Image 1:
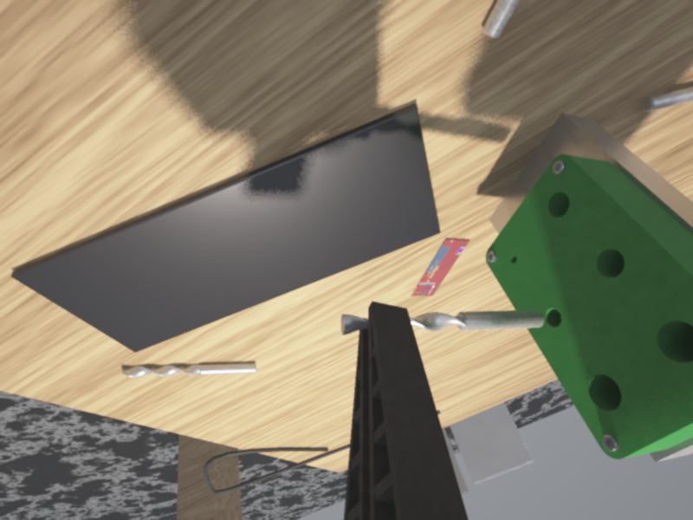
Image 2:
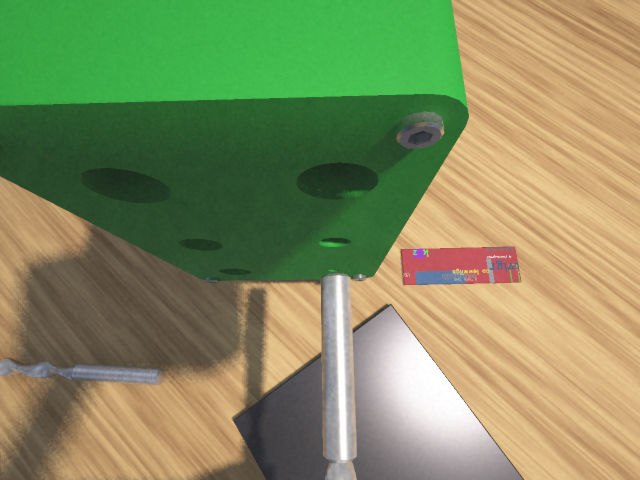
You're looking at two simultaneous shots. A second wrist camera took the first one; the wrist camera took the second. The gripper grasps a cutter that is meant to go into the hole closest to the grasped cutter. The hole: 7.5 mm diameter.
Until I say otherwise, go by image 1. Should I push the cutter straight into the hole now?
Yes. It's lined up and straight, so guide it straight in.
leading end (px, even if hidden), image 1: (538, 318)
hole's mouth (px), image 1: (553, 317)
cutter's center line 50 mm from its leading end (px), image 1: (433, 321)
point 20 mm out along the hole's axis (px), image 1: (515, 319)
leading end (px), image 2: (335, 275)
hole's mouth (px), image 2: (334, 242)
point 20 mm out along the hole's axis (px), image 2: (336, 326)
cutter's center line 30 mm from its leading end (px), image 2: (339, 413)
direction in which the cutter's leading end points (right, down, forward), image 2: [-0.01, -0.96, 0.29]
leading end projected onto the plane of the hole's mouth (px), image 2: (334, 242)
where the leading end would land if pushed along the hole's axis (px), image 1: (553, 318)
